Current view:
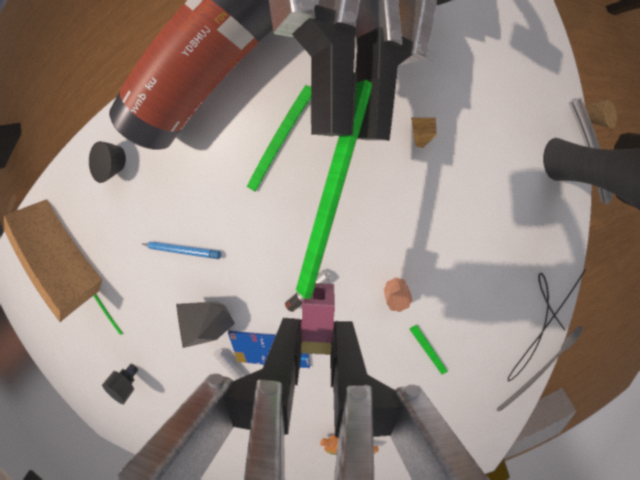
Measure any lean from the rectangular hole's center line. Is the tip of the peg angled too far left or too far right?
Too far left
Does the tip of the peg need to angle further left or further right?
Further right
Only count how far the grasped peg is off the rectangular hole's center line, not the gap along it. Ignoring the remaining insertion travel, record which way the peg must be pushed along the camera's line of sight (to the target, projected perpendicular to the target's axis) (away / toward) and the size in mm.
Away, 2.5 mm
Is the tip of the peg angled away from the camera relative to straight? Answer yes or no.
no
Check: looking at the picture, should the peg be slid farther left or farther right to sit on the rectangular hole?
Farther right
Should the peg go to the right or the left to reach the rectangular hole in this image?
The right
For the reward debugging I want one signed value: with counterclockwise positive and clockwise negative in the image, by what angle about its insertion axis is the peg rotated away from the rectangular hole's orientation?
29°
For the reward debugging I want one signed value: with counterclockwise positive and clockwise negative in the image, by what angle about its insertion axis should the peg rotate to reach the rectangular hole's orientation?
-29°
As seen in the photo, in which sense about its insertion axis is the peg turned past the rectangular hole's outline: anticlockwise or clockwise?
anticlockwise
